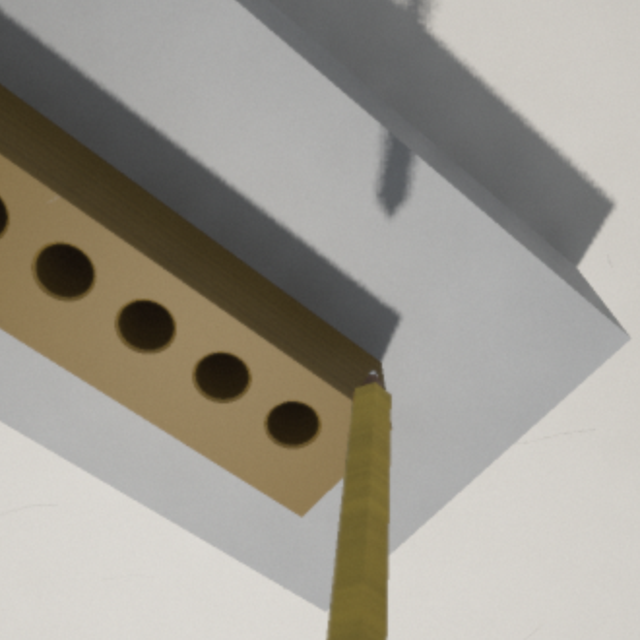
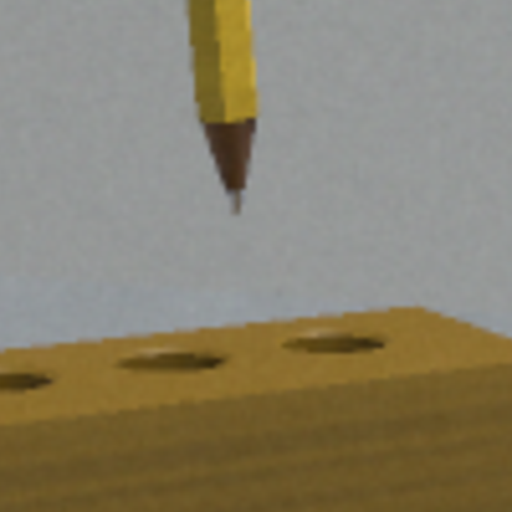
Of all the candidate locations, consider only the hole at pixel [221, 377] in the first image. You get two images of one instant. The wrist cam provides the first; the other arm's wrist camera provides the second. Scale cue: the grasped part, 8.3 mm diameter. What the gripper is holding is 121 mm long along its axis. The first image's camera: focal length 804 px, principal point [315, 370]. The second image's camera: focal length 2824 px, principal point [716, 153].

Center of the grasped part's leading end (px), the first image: [373, 372]
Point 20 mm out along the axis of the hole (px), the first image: [212, 425]
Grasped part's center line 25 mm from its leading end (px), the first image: [369, 433]
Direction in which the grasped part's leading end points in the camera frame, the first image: [0.09, -0.45, 0.89]
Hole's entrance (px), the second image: [170, 359]
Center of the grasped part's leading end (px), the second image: [237, 213]
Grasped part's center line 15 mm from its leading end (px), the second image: [226, 94]
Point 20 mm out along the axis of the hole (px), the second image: [170, 183]
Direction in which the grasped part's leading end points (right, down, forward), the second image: [0.05, 0.97, 0.22]
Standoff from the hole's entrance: 11 mm
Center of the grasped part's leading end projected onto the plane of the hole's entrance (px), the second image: [237, 301]
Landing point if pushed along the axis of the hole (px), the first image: [369, 348]
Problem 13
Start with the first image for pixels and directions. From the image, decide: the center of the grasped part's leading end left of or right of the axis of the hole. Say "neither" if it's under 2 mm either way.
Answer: Right
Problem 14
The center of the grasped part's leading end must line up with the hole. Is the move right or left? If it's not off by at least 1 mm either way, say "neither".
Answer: Left
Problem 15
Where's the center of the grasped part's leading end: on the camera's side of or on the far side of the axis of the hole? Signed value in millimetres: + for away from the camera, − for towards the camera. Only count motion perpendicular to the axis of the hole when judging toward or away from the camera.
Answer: -9
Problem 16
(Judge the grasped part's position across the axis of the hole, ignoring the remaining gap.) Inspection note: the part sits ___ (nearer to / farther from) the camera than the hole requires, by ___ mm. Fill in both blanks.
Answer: Nearer to, 9 mm
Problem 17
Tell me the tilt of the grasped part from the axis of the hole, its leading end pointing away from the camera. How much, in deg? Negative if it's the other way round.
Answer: 2
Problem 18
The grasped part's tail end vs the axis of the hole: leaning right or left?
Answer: Left
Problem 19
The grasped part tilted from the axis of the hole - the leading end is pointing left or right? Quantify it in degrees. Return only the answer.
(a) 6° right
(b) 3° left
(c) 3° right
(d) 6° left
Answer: a
